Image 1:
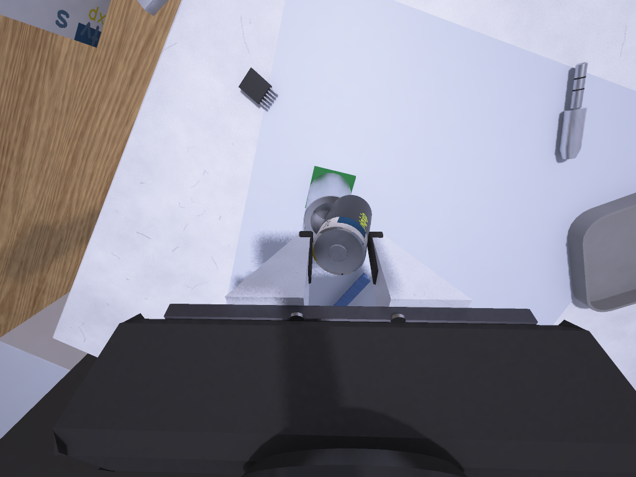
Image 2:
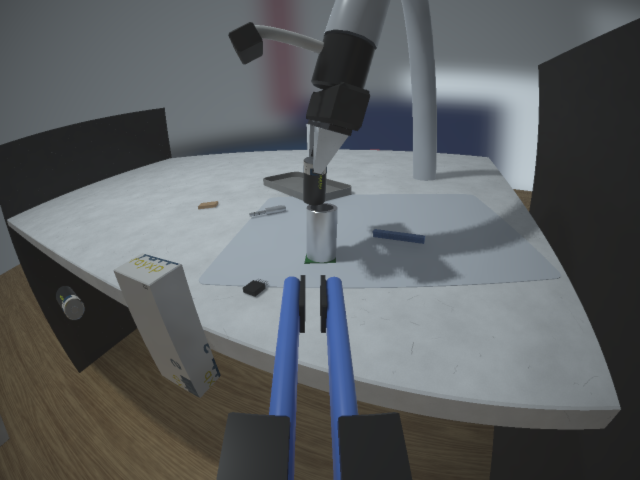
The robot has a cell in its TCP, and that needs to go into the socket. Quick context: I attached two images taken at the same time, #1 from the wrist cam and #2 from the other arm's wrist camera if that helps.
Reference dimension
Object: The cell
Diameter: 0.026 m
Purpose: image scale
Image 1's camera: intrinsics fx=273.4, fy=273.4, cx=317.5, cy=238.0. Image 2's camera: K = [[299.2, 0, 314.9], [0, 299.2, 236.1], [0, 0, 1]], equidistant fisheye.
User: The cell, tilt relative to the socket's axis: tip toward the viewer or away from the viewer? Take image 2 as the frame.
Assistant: away
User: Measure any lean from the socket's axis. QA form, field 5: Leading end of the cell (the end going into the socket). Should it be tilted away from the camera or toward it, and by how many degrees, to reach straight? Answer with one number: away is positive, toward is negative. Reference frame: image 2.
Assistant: -11°
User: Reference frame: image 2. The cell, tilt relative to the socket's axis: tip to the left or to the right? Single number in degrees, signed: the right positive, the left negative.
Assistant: -2
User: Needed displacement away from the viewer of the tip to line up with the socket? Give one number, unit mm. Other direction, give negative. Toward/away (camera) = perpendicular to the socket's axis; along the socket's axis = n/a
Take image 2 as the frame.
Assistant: -11.3
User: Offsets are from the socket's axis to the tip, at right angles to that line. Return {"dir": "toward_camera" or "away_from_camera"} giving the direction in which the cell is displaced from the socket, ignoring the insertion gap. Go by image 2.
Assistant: {"dir": "away_from_camera"}
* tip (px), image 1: (351, 214)
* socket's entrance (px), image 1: (330, 221)
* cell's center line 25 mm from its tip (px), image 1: (345, 230)
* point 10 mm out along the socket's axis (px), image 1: (330, 227)
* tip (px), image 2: (314, 200)
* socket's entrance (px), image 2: (322, 207)
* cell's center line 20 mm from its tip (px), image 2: (314, 184)
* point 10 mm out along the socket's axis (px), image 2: (322, 198)
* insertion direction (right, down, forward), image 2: [0.00, 0.91, 0.41]
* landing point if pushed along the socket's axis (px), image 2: (314, 204)
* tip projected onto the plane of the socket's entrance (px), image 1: (350, 211)
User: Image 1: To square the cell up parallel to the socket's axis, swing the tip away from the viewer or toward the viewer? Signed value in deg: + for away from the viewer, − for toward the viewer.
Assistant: -2
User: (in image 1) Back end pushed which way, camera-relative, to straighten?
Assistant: Away from the camera.
